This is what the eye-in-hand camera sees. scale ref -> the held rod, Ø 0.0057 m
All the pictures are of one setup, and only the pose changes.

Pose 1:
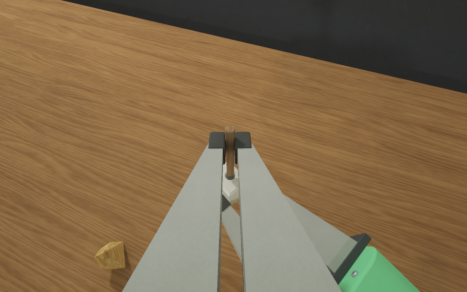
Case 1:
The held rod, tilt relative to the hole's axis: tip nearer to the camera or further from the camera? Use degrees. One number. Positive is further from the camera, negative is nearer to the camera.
0

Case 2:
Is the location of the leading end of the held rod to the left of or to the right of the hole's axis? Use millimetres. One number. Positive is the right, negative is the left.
0.0

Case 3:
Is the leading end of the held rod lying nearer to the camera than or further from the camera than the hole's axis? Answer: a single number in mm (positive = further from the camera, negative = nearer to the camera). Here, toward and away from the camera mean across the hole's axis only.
0.0
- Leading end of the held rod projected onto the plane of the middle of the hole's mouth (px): (230, 175)

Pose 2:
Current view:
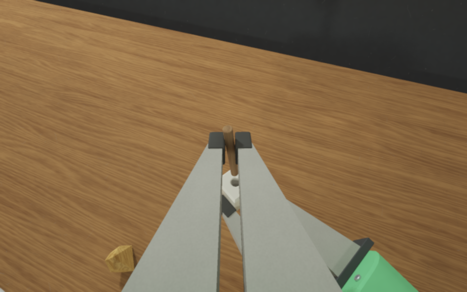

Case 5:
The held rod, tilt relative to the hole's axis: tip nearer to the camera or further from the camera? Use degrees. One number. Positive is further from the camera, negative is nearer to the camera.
0

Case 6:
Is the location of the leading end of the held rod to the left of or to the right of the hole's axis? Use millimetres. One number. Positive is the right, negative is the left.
-0.7

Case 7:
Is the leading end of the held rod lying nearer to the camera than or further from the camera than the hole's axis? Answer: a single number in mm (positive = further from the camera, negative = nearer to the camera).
+1.8
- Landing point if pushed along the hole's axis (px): (234, 179)
